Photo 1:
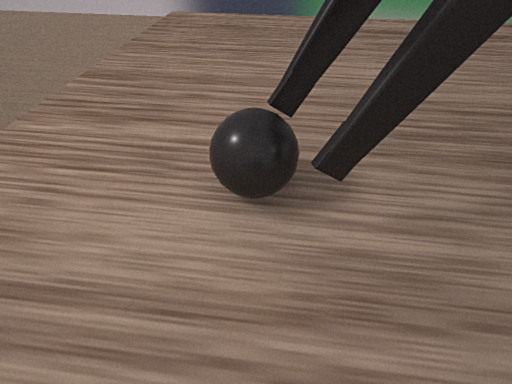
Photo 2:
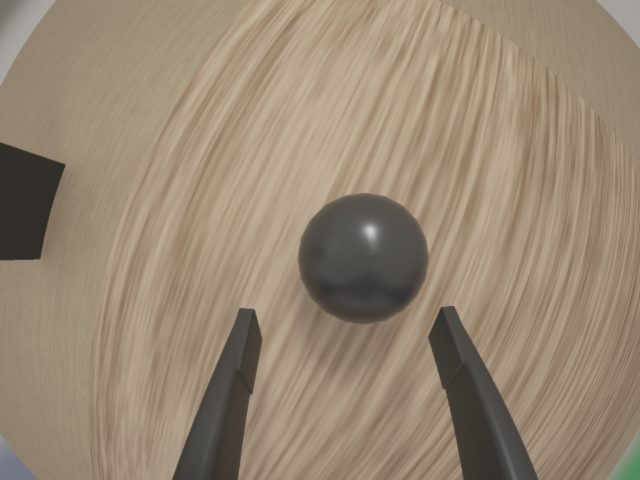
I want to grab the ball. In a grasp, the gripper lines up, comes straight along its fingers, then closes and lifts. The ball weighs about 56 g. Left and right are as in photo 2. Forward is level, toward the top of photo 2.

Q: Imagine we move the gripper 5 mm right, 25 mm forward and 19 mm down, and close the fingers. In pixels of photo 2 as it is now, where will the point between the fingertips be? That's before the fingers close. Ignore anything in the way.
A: (357, 260)

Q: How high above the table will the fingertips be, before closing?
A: 21 mm

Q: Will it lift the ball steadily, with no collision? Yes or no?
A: Yes

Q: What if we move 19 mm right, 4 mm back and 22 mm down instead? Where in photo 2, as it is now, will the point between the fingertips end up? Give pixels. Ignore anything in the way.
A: (382, 320)

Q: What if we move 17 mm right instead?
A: (390, 325)

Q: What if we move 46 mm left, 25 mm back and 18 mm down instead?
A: (249, 361)
